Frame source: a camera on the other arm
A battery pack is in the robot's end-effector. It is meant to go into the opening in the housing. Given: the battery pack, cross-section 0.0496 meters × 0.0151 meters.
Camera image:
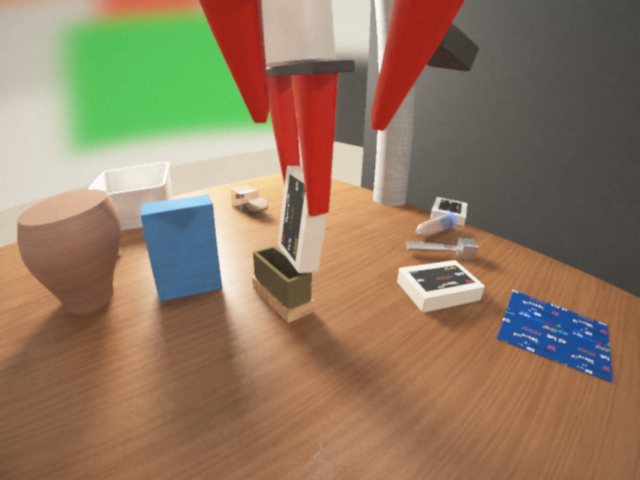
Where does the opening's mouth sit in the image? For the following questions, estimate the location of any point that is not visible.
[280, 261]
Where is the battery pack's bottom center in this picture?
[296, 257]
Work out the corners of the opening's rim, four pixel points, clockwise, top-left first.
[256, 252], [273, 247], [307, 272], [288, 279]
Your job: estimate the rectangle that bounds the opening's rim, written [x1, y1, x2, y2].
[256, 247, 307, 279]
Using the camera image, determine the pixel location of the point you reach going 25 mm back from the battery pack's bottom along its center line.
[300, 227]
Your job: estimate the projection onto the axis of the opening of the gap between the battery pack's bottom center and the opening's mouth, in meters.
0.0072
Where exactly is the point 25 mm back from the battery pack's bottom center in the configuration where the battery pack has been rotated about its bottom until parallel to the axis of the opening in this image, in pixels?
[296, 228]
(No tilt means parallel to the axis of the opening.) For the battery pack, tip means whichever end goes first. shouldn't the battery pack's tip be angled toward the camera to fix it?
no
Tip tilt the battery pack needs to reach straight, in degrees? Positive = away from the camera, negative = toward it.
+3.9°
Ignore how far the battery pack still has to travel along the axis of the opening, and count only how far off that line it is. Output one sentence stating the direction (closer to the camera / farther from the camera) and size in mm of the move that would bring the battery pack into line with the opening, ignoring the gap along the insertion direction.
Move it 6.8 mm farther from the camera.
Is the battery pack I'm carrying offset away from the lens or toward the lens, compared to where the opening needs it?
It's offset toward the lens.
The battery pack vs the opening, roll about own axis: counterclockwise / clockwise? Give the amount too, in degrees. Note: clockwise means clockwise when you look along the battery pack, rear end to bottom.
13.7° clockwise
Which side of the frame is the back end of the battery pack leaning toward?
Right
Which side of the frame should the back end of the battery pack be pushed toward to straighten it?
Left
